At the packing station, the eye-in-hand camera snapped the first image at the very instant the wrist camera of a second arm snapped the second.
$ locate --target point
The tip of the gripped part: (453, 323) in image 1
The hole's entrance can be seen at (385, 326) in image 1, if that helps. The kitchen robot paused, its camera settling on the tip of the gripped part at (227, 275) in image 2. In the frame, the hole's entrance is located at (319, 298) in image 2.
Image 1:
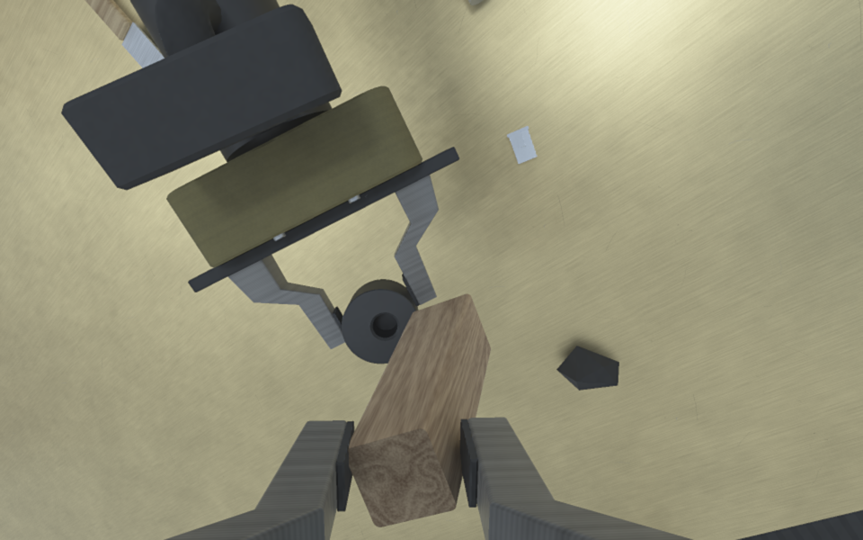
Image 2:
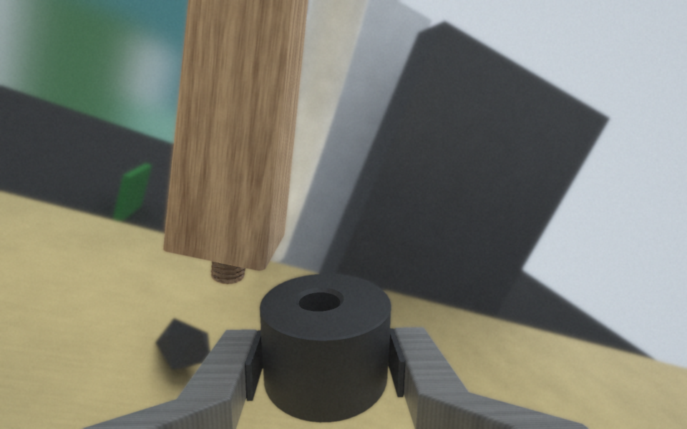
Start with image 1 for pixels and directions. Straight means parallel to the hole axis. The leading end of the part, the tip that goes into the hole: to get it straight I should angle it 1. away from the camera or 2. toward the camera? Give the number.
2
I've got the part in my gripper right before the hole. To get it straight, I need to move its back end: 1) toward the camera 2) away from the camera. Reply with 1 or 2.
2
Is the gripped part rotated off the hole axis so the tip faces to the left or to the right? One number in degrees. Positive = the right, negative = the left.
12
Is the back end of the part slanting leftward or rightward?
It slants leftward.
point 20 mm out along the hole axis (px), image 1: (382, 342)
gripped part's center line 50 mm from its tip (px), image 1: (438, 367)
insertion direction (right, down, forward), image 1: [-0.06, -0.18, 0.98]
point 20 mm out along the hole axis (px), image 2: (319, 227)
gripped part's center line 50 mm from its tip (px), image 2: (245, 105)
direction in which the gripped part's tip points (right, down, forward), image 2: [-0.20, 0.92, 0.33]
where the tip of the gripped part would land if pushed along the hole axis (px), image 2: (228, 279)
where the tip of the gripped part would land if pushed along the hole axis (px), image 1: (453, 323)
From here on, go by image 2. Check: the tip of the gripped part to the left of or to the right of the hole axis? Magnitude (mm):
left, 25 mm
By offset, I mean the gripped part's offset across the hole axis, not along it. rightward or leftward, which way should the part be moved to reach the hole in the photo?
rightward
